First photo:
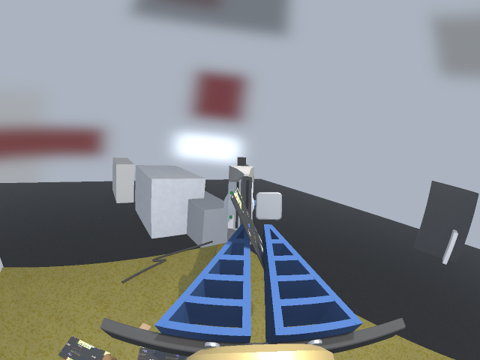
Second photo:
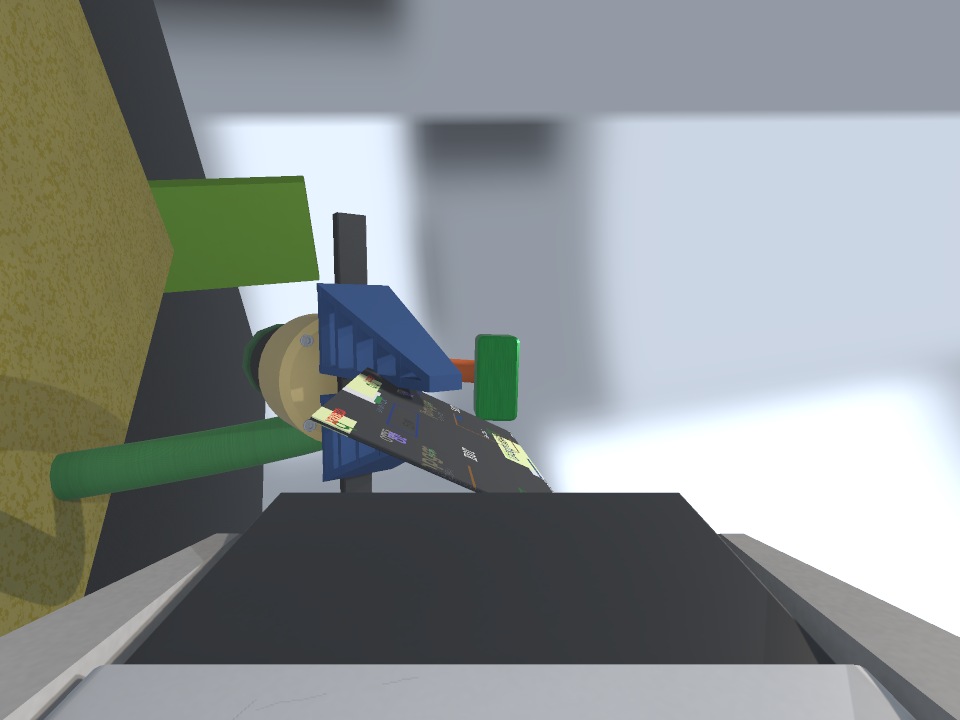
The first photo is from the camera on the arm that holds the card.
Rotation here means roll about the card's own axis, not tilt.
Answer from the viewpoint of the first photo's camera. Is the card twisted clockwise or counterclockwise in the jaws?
Counterclockwise
